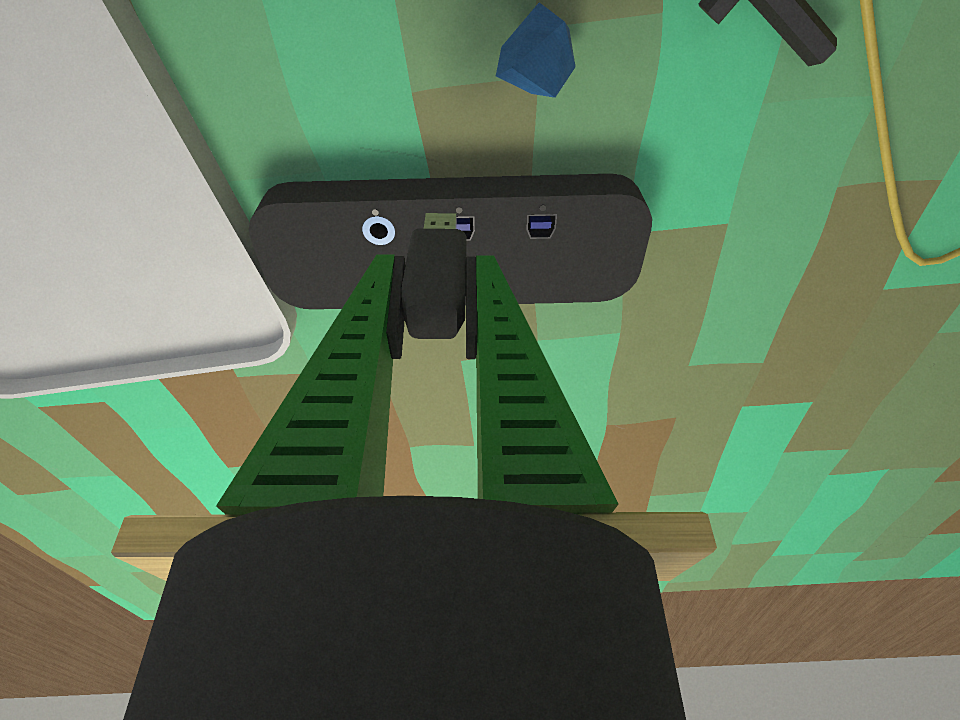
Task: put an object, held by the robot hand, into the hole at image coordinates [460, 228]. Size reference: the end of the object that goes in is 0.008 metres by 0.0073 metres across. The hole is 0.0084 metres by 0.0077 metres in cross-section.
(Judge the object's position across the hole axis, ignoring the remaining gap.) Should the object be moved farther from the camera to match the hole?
Yes
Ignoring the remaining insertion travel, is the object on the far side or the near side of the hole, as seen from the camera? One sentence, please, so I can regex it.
It is on the near side.
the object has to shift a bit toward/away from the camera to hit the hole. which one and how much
away, 13.0 mm
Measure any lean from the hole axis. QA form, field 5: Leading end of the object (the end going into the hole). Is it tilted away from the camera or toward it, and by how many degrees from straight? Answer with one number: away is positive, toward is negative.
2°
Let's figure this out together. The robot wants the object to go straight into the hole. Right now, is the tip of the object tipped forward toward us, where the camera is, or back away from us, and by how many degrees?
Back away from us, 2 degrees.
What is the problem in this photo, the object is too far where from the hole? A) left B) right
A
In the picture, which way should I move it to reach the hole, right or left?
right
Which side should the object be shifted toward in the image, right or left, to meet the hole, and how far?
Right, 5.4 mm
